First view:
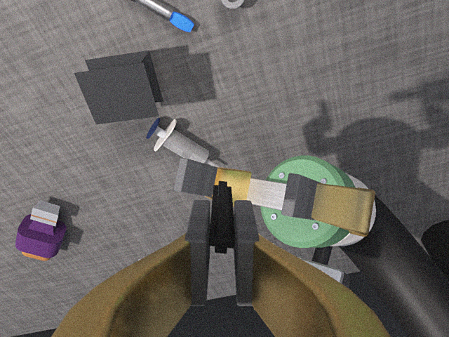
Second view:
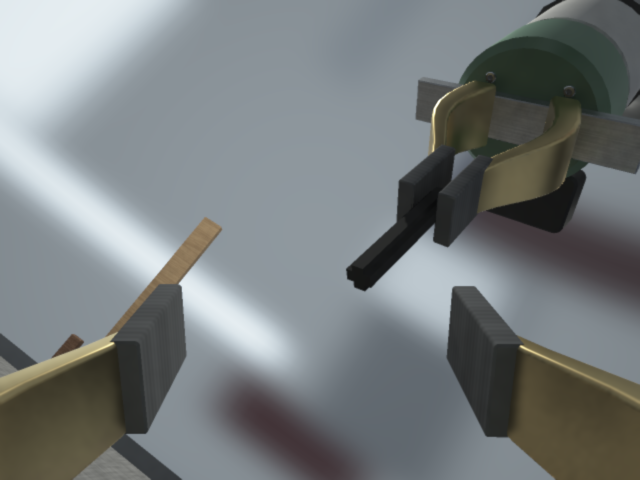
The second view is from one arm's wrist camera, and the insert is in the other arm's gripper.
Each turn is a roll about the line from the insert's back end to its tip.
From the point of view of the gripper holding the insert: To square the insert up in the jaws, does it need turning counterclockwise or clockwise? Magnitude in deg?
counterclockwise, 6 degrees

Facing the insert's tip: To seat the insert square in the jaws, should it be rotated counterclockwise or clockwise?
clockwise

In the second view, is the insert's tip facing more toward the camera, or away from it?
toward
